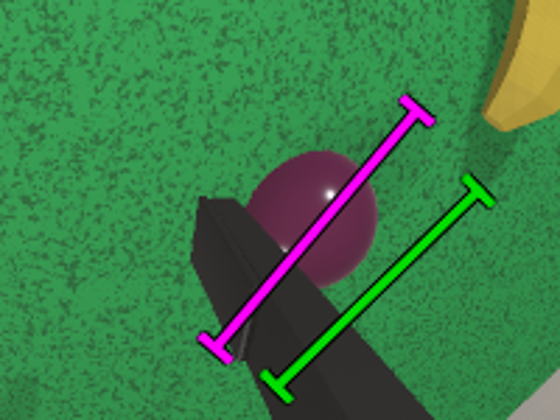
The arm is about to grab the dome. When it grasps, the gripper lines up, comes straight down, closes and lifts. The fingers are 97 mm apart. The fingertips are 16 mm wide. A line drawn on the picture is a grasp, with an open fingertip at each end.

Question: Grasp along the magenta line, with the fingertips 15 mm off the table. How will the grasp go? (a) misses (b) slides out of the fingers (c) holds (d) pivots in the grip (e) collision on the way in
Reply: b
